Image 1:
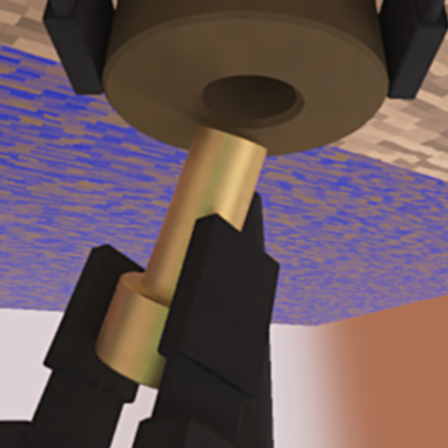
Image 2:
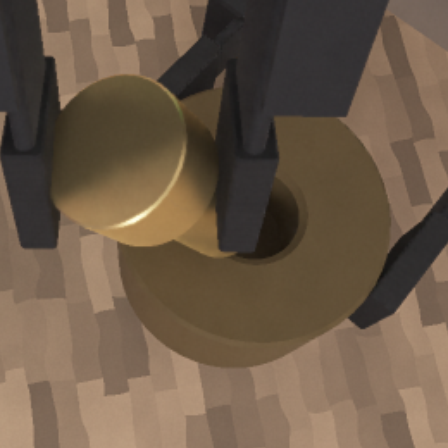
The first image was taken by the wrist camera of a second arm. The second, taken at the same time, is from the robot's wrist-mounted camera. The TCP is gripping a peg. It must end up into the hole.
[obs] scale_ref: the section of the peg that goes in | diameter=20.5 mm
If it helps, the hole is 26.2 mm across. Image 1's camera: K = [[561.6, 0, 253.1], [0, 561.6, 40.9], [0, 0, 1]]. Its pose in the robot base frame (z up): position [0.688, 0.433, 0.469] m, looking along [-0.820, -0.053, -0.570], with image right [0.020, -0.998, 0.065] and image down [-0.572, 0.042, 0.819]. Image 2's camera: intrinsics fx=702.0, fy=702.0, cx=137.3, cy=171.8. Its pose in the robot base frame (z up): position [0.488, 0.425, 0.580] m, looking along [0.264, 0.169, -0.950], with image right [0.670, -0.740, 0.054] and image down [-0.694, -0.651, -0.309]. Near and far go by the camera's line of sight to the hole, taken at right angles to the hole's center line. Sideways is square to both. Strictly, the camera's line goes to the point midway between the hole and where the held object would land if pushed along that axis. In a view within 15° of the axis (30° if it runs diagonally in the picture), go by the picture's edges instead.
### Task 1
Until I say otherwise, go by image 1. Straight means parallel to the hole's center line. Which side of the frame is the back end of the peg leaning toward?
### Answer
Left

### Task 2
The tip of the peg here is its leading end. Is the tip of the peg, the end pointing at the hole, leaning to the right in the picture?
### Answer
Yes

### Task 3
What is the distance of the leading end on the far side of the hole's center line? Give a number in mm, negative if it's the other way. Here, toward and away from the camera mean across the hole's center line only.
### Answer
8.9

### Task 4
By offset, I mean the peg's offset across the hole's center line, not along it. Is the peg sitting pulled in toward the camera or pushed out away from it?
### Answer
Pushed out away from the camera, 8.9 mm.

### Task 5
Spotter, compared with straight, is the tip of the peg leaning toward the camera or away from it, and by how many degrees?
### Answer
Toward the camera, 21°

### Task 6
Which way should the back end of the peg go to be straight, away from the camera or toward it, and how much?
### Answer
Toward the camera, 21 degrees.
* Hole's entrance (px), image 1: (249, 104)
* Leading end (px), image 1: (234, 131)
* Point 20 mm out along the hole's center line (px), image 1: (248, 174)
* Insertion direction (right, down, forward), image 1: [0.01, -0.82, 0.58]
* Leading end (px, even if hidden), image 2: (223, 220)
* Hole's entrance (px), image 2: (253, 211)
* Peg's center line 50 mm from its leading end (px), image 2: (139, 167)
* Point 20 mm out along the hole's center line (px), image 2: (265, 186)
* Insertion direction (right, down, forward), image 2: [0.00, 0.36, 0.93]
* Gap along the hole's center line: 3.9 mm
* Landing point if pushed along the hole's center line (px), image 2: (221, 225)
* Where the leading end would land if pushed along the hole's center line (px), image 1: (235, 118)
